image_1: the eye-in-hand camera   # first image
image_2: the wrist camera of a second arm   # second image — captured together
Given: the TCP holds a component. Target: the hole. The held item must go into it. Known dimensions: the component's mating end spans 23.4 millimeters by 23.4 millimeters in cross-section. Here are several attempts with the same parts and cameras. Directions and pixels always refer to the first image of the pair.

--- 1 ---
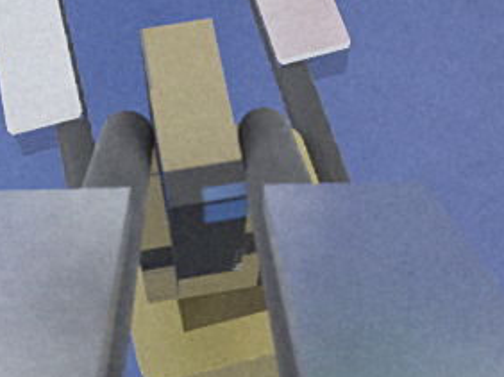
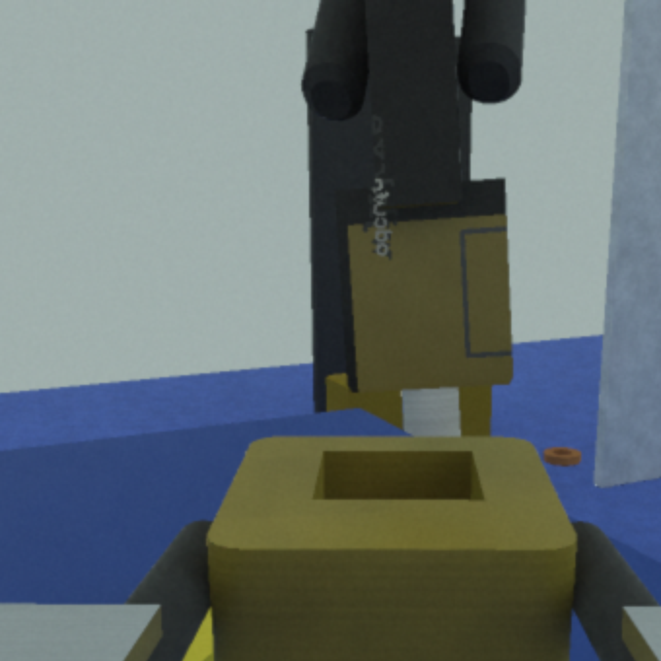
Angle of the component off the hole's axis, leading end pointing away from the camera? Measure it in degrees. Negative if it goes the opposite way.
9.0

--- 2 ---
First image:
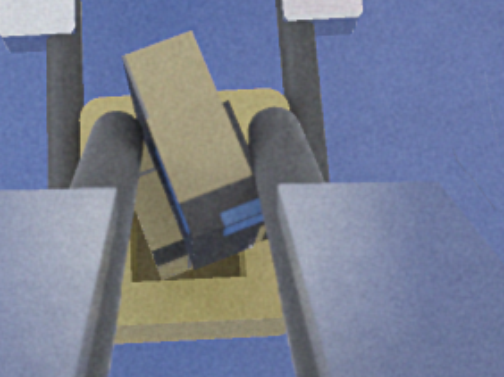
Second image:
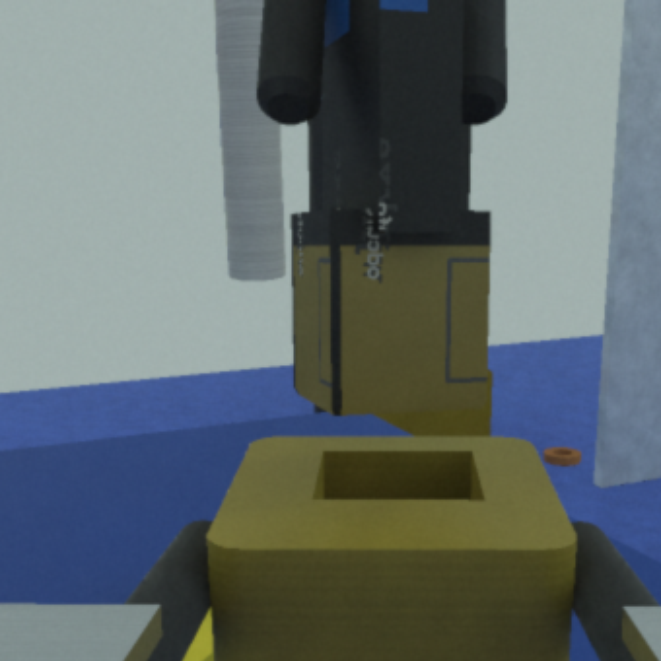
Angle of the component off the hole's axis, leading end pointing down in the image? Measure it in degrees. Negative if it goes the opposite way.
-5.1

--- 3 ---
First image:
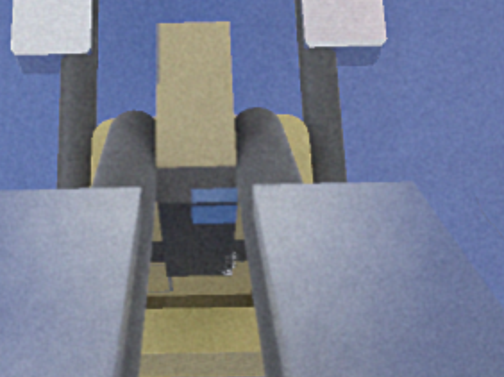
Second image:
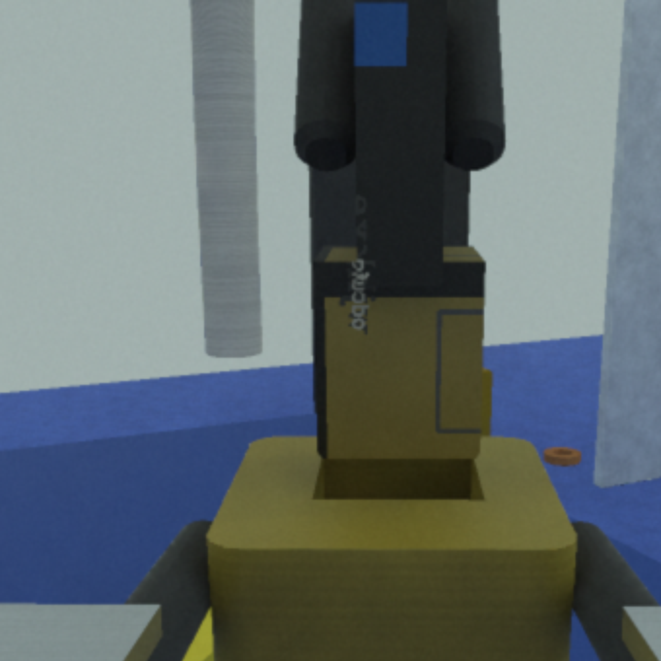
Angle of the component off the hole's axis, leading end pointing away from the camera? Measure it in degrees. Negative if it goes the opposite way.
0.0

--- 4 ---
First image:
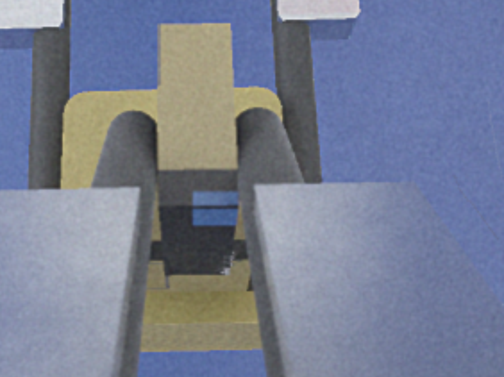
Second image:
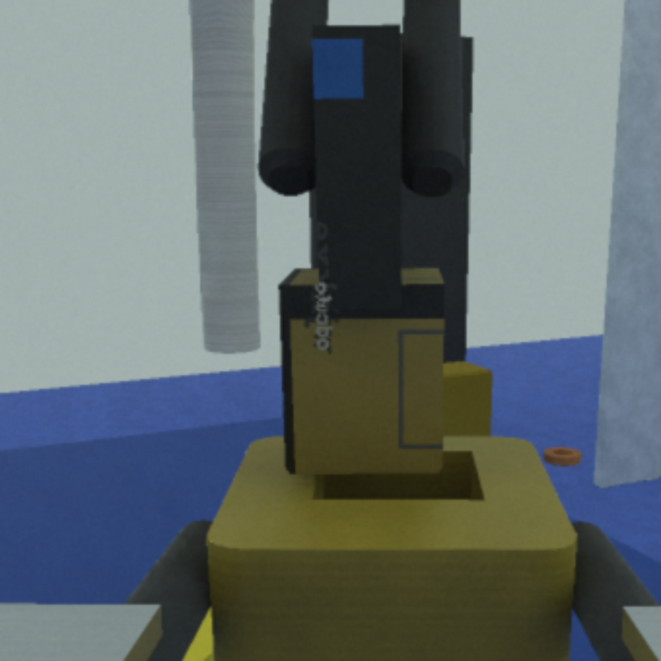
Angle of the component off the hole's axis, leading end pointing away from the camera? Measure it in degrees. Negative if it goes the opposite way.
0.6

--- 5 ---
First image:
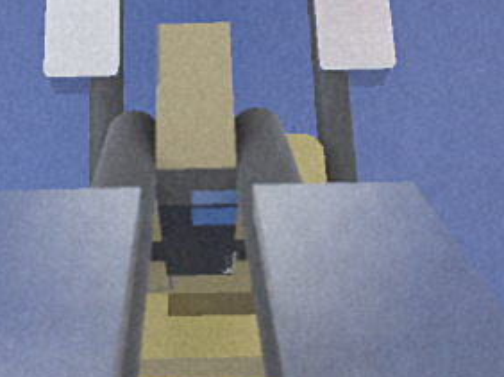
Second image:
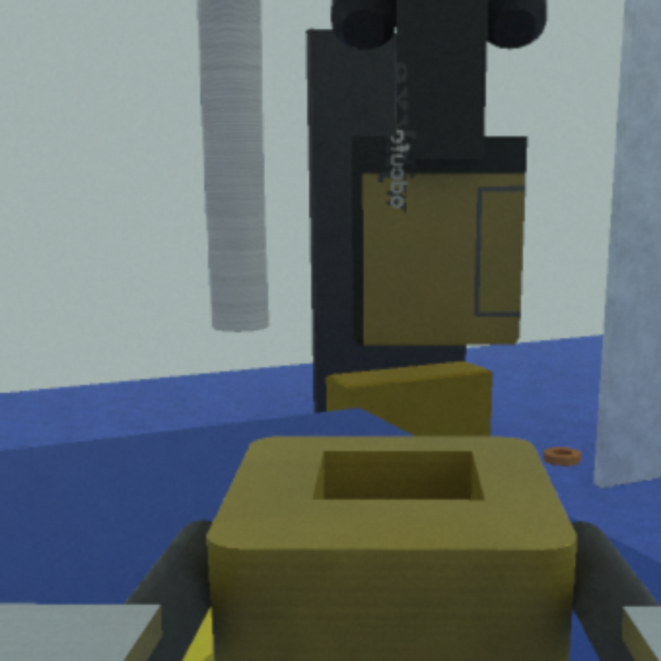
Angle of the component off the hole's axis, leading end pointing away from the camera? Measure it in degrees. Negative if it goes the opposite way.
0.4
